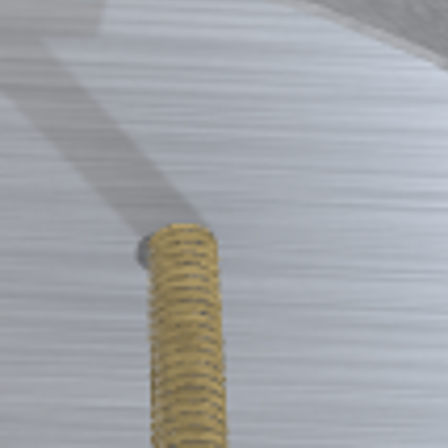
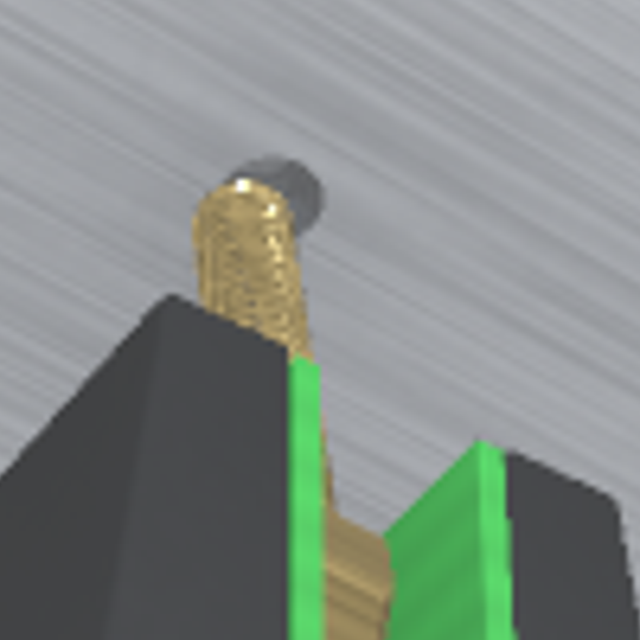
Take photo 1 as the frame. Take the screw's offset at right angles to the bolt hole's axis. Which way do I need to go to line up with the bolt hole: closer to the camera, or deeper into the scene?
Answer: Deeper into the scene.
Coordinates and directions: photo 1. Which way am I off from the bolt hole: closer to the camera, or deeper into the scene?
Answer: Closer to the camera.
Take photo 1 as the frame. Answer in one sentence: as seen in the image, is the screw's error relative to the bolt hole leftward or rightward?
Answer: Its error is rightward.
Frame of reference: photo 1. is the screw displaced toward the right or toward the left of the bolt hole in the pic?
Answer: toward the right
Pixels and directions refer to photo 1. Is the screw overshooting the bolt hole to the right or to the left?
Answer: right
